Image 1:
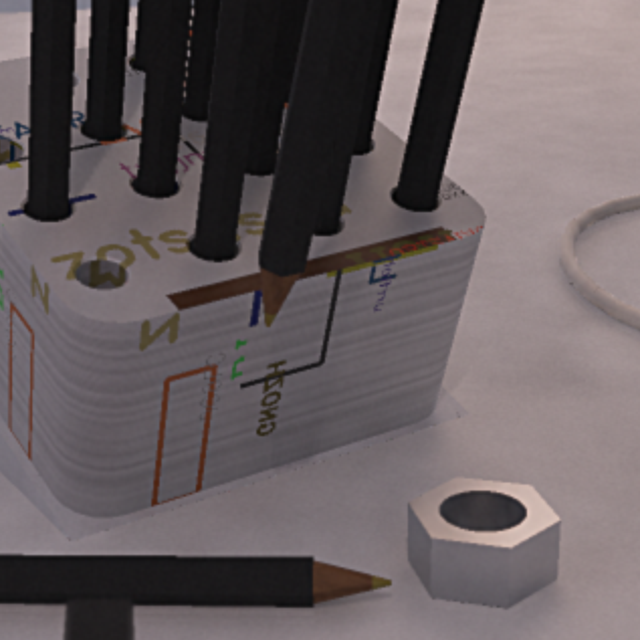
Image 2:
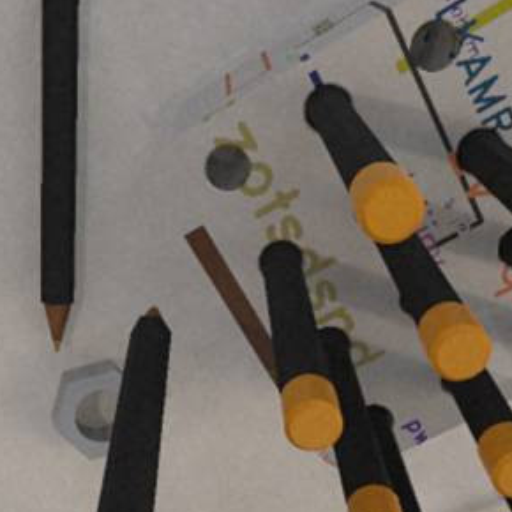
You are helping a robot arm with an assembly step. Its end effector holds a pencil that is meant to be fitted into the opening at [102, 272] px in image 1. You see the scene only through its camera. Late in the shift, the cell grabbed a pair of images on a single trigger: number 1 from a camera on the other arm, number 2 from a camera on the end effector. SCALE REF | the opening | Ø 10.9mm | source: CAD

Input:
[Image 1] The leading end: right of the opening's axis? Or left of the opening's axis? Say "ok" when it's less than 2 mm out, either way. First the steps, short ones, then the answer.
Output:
Leading end at (267, 325), opening at (102, 272)
Gap along the axis ≈ 3.7 mm
Pushed straight in, it lands at (265, 340)
Its miss has a component of 169.5 px right
Scale that way ≈ 5.02 px/mm
Offset = 169.5 / 5.02 = 33.8 mm
Answer: right

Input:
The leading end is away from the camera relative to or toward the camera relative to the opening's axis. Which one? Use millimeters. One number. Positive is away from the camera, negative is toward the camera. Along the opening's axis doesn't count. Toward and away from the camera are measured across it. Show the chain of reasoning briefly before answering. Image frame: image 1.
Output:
Image 1: leading end at (267, 325), opening at (102, 272)
Image 2: leading end at (154, 306), opening at (228, 169)
Let g be the gap along the axis, d the offset away from image 1's camera, and s the offset to the right in image 1
s ≈ 33.8 mm
In image 1 it looks -8.1 mm out along the axis: 0.82 g + 0.57 d - 0.04 s = -8.1
In image 2 it looks -20.2 mm across the axis (right is positive): 1.0 d - 0.1 s = -20.2
Solving: g = 3.5 mm, d = -16.8 mm
Answer: -16.8

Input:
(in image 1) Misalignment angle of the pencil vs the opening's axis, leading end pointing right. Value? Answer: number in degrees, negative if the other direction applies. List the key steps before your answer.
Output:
Leading end at (267, 325)
50 mm back along its center line: (317, 91)
If it were straight, that would be at (305, 90)
The difference has a component of 12.5 px right
At about 5.89 px/mm, that's 12.5 / 5.89 = 2.1 mm
Its rear end leans asin(2.1 / 50) = 2° that way, so its leading end points left
Answer: -2
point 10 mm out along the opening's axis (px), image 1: (104, 231)
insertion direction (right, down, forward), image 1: [-0.07, 0.76, 0.65]
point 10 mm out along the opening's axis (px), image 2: (228, 179)
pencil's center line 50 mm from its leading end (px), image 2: (140, 407)
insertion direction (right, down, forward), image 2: [0.00, -0.50, 0.87]
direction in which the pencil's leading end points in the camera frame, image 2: [0.00, -0.53, 0.85]
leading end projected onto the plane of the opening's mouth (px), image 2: (155, 301)

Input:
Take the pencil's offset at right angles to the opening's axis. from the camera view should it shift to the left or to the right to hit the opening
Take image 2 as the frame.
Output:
to the right

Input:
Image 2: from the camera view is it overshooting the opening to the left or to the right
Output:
to the left

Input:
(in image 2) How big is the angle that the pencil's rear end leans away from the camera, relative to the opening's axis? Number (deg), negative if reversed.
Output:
2

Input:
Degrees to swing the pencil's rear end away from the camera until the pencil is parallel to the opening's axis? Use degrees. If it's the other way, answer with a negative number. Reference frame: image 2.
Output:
-2
